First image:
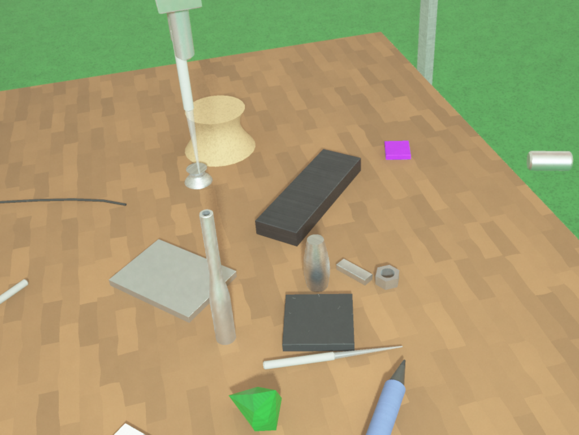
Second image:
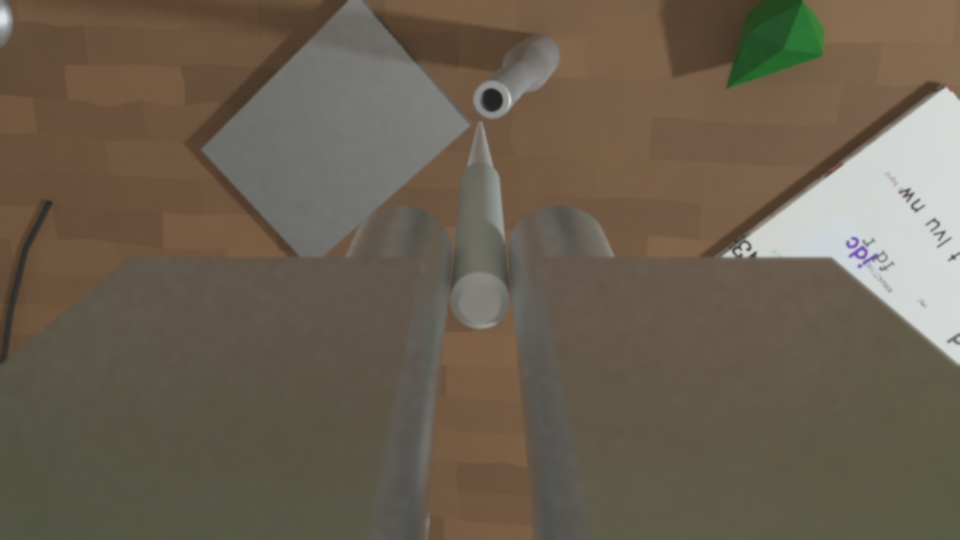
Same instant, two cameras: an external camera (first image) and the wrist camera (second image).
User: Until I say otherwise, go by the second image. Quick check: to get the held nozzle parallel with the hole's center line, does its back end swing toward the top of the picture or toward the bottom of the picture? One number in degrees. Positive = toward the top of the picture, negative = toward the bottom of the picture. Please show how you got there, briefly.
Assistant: Leading end at (479, 123)
50 mm back along its center line: (479, 174)
If it were straight, that would be at (433, 170)
The difference has a component of 3.1 px toward the bottom of the picture
At about 5.87 px/mm, that's 3.1 / 5.87 = 0.5 mm
Its back end leans asin(0.5 / 50) = 1° that way, so its leading end points toward the top of the picture
So: +1
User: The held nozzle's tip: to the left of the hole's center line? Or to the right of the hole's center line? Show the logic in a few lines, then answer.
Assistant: Leading end at (479, 123), hole at (491, 100)
Gap along the axis ≈ 35.4 mm
Pushed straight in, it lands at (501, 101)
Its miss has a component of 10.1 px to the right
Scale that way ≈ 3.86 px/mm
Offset = 10.1 / 3.86 = 2.6 mm
So: right
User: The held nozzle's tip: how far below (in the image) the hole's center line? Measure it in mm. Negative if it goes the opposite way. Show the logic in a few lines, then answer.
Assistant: Leading end at (479, 123), hole at (491, 100)
Gap along the axis ≈ 35.4 mm
Pushed straight in, it lands at (501, 101)
Its miss has a component of 1.4 px toward the bottom of the picture
Scale that way ≈ 3.93 px/mm
Offset = 1.4 / 3.93 = 0.4 mm
So: +0.4
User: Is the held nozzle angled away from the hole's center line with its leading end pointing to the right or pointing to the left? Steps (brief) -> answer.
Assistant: Leading end at (479, 123)
50 mm back along its center line: (479, 174)
If it were straight, that would be at (433, 170)
The difference has a component of 45.8 px to the right
At about 5.87 px/mm, that's 45.8 / 5.87 = 7.8 mm
Its back end leans asin(7.8 / 50) = 9° that way, so its leading end points to the left
So: left
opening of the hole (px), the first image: (206, 213)
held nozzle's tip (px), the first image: (199, 173)
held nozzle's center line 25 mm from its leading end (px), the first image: (194, 145)
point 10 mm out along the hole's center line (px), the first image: (204, 201)
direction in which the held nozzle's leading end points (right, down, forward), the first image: [0.03, 0.70, 0.71]
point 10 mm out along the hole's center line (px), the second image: (485, 105)
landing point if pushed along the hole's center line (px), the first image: (206, 215)
